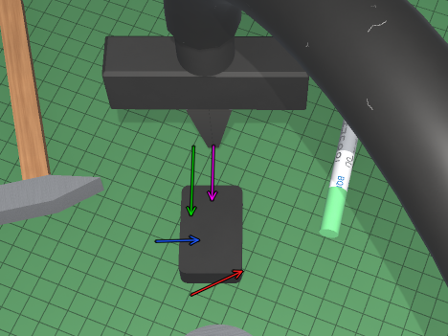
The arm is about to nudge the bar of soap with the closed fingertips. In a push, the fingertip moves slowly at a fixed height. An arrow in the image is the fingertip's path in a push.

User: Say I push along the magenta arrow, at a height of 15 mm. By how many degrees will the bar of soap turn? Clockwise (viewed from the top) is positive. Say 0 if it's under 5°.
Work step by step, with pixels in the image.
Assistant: The push goes from [213, 145] to [212, 199].
In the image, it goes mostly down.
The center of mass is at [211, 233].
The push's line passes through the center of mass.
Pushing down, through the center of mass, slides it with almost no turn.
Answer: 0
